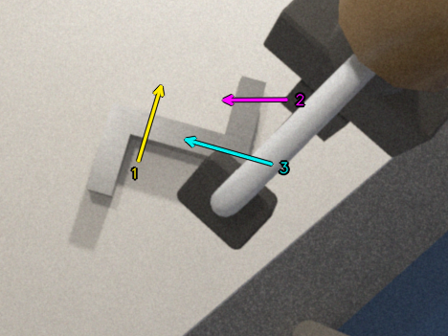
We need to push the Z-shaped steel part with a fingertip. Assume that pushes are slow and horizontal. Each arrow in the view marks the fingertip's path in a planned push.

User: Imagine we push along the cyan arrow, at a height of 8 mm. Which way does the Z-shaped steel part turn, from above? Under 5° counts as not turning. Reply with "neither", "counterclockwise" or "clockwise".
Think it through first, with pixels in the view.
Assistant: The push goes from [271, 163] to [186, 139].
In the view, it goes mostly left.
The center of mass is at [177, 136].
The push's line passes through the center of mass.
Pushing left, through the center of mass, slides it with almost no turn.
Answer: neither
